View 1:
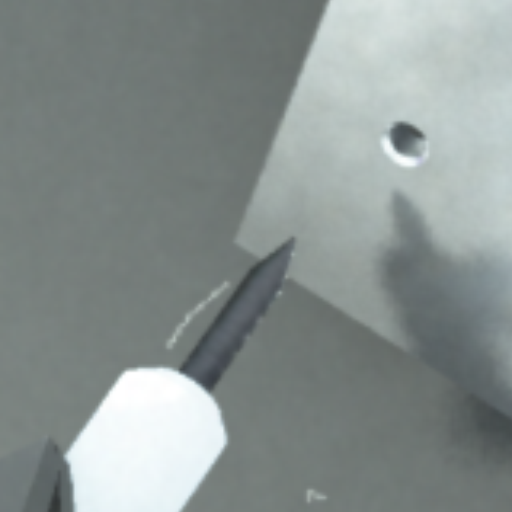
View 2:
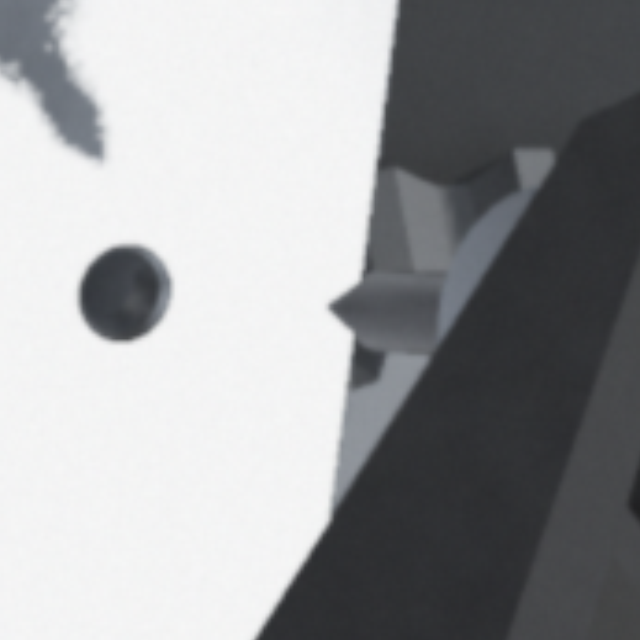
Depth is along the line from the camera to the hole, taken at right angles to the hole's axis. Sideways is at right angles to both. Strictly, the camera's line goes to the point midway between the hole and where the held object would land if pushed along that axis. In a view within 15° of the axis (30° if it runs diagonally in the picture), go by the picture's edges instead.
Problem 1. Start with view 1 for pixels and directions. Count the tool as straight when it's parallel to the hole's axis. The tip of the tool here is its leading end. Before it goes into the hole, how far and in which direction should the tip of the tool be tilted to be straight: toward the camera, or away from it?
10° away from the camera

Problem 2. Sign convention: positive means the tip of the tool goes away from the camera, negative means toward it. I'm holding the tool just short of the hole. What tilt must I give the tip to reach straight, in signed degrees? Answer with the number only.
10

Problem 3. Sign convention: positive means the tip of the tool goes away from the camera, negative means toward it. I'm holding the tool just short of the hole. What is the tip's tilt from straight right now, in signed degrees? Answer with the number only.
-10

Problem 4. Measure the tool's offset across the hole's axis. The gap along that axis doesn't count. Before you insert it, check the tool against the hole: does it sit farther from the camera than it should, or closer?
Farther

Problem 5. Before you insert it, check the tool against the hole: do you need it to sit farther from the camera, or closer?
Closer

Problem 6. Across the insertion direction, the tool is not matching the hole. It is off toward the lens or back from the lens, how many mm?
Back from the lens, 3 mm.

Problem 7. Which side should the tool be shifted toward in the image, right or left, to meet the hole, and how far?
Right, 3 mm

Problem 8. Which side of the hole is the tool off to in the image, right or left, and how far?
Left, 3 mm
